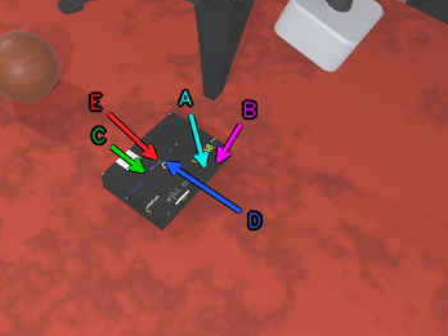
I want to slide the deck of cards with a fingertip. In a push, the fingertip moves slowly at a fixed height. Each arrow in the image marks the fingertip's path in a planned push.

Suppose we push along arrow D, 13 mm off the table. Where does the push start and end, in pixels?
From (239, 210) to (168, 163)

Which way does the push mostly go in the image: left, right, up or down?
left

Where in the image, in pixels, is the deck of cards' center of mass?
(167, 167)

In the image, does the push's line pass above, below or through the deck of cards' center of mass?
Through it

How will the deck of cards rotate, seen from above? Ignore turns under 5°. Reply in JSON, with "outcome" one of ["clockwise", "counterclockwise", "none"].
{"outcome": "none"}
